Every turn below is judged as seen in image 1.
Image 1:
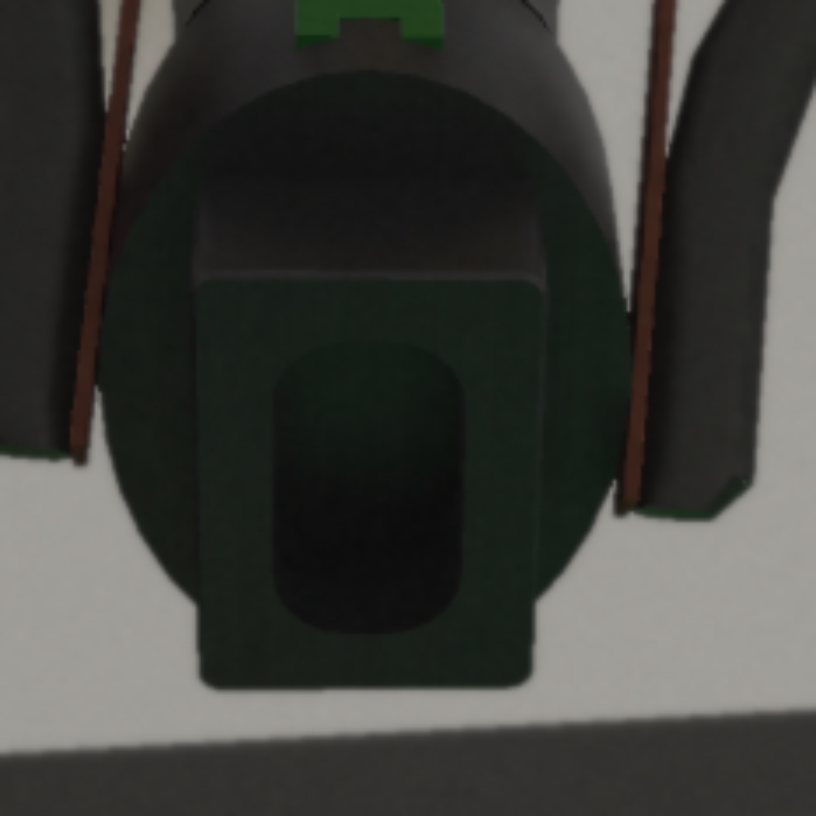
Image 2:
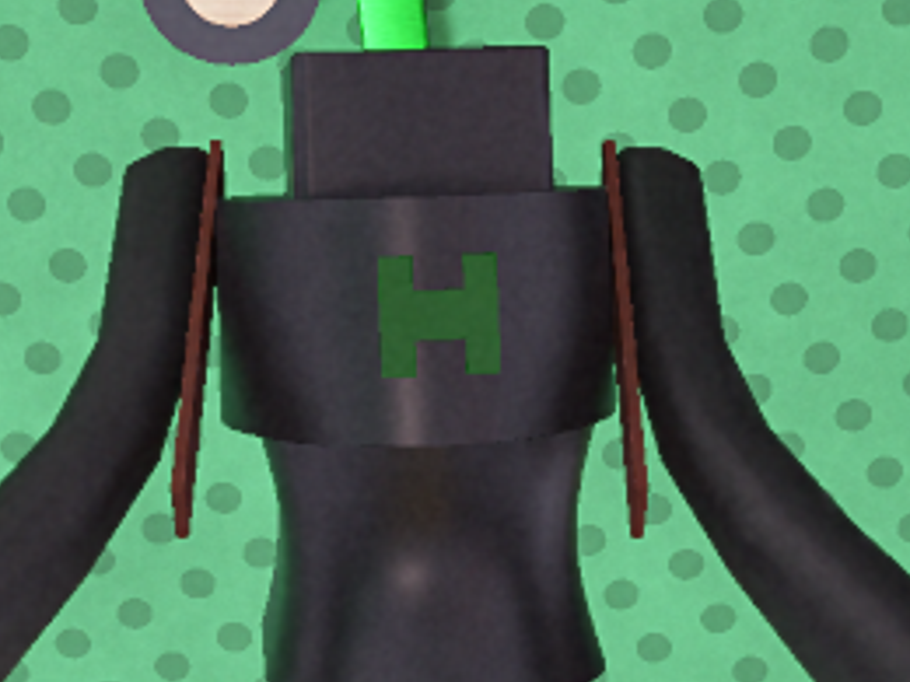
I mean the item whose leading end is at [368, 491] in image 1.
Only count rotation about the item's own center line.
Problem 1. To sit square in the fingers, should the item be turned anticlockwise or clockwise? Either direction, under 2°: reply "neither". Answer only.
clockwise
